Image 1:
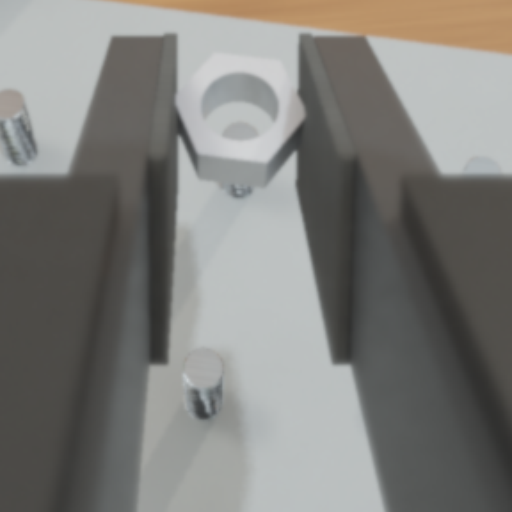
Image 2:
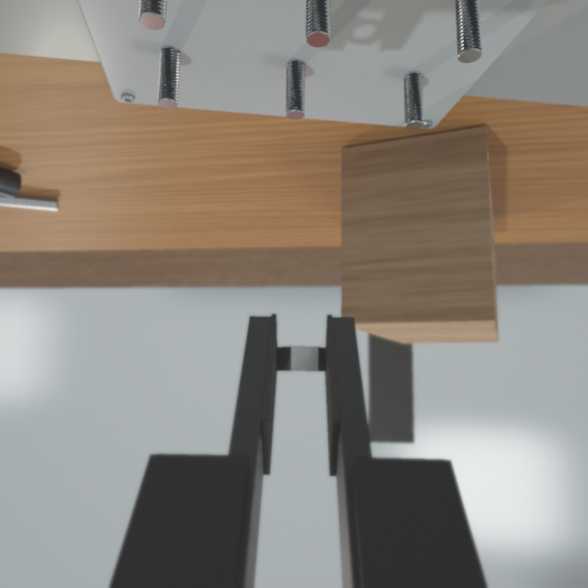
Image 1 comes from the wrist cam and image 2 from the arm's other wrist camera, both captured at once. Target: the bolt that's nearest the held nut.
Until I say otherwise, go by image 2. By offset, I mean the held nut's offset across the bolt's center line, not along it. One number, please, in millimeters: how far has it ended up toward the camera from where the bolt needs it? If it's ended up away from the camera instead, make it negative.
+1.6 mm

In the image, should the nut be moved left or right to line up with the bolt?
Right
